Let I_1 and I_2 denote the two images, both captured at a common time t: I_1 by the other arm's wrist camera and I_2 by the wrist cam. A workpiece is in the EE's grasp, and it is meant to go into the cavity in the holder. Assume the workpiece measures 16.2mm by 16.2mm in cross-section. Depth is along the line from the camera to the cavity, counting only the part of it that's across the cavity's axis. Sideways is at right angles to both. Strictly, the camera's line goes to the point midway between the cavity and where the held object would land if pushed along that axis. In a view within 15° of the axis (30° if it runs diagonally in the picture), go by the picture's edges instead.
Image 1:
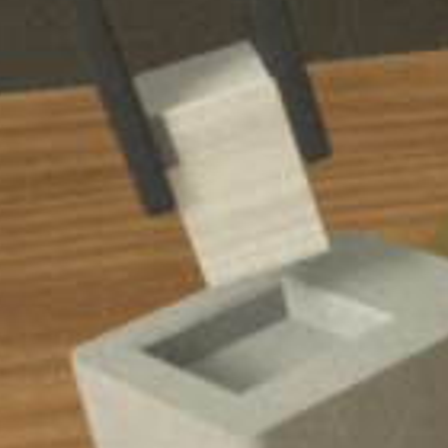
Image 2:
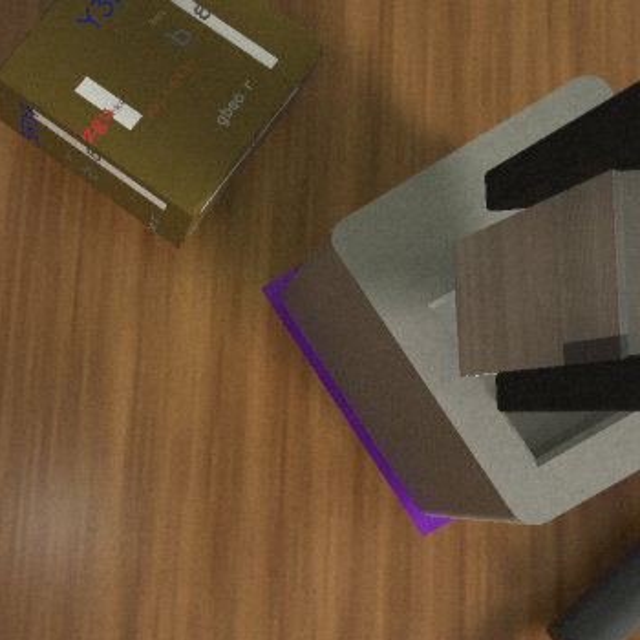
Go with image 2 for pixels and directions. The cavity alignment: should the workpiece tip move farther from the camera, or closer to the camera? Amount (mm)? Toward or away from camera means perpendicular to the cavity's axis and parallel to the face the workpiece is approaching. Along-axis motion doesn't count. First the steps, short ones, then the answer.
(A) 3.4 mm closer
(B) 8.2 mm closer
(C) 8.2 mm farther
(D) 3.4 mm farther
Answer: Image 2: tip at (522, 304), cavity at (567, 335)
Image 1: tip at (260, 248), cavity at (262, 331)
Let g be the gap along the axis, d the offset away from image 2's camera, and s the offset downward in image 2
s ≈ -5.6 mm
In image 2 it looks -2.8 mm out along the axis: 0.56 g + 0.83 d + 0.04 s = -2.8
In image 1 it looks 10.8 mm out along the axis: 0.91 g - 0.38 d - 0.15 s = 10.8
Solving: g = 7.5 mm, d = -8.2 mm
Final answer: C

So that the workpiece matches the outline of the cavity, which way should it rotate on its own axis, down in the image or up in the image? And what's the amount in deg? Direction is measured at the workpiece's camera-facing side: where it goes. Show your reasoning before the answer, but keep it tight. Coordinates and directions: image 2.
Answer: Across its tip, its midline runs from (519, 237) to (526, 371)
Matched to the cavity, that would run from (488, 247) to (556, 362)
So it's rolled about 26° up in the image
Final answer: 26° down

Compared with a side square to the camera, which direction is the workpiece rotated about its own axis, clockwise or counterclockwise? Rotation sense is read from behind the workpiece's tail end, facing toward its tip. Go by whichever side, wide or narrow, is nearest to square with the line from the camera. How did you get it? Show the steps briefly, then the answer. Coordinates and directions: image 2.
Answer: Across its tip, its midline runs from (519, 237) to (526, 371)
Square to the camera, that would run from (507, 239) to (537, 369)
So it's rolled about 9° clockwise
Final answer: clockwise

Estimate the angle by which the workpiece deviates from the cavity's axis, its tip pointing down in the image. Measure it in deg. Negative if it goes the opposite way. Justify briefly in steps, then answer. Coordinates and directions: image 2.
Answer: Tip at (522, 304)
10 mm back along its center line: (585, 288)
If it were straight, that would be at (579, 278)
The difference has a component of 11.6 px down in the image
At about 9.47 px/mm, that's 11.6 / 9.47 = 1.2 mm
Its tail end leans asin(1.2 / 10) = 7° that way, so its tip points up in the image
Final answer: -7

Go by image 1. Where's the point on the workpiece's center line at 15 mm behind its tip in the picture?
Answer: (224, 146)

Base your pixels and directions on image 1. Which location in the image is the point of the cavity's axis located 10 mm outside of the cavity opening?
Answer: (245, 261)

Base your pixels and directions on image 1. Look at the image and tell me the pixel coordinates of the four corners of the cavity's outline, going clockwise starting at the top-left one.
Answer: (136, 344), (281, 278), (388, 318), (240, 391)

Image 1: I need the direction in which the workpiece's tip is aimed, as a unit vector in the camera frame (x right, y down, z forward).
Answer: [0.20, 0.81, 0.55]

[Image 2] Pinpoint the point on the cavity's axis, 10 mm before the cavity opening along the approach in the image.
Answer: (625, 315)

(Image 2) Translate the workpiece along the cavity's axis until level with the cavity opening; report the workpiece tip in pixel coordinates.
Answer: (488, 320)

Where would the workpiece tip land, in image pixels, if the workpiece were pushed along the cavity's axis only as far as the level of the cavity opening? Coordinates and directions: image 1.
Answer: (271, 299)

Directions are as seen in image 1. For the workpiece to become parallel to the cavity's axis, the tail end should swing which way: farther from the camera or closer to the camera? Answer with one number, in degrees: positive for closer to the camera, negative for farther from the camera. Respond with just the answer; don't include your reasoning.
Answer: -3

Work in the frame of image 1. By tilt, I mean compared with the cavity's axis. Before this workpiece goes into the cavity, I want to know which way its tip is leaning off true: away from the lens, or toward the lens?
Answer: Away from the lens
